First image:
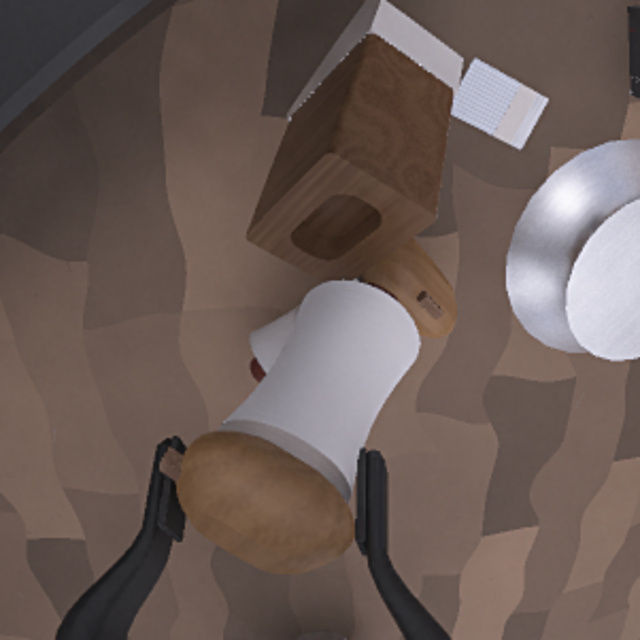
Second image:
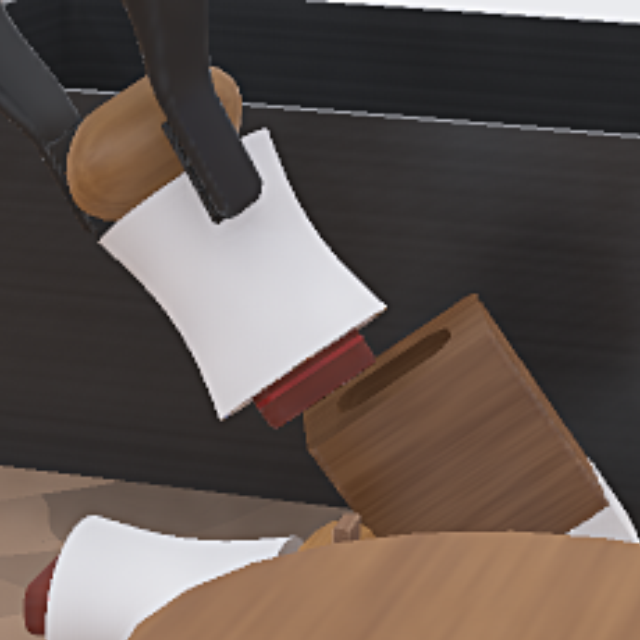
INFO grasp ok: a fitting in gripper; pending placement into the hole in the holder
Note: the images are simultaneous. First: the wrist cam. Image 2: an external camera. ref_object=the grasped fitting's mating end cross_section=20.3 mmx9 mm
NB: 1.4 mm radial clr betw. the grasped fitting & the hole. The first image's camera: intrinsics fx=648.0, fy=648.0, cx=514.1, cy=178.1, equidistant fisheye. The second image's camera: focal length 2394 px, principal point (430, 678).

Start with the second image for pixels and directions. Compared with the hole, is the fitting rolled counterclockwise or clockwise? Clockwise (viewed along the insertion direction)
Counterclockwise

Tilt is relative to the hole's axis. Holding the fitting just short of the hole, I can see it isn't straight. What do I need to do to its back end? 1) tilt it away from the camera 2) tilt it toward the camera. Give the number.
2

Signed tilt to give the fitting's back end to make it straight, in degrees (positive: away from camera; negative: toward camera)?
-17°

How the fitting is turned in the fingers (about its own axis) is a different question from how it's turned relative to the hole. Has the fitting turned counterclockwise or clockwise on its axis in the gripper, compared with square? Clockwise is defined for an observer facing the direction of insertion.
Clockwise

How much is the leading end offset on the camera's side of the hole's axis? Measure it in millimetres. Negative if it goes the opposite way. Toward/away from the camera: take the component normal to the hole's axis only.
15.0

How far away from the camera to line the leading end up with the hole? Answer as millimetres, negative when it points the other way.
15.0
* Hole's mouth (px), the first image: (334, 229)
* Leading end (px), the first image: (369, 312)
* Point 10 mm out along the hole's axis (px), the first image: (324, 270)
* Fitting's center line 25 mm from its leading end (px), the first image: (317, 403)
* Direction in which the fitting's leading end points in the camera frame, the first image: [0.24, -0.55, 0.80]
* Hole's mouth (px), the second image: (392, 370)
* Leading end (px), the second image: (325, 396)
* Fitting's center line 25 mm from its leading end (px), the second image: (238, 266)
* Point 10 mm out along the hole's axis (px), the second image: (359, 323)
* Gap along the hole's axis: 7.5 mm
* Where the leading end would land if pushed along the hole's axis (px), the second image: (351, 432)
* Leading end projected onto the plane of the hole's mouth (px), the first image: (374, 283)
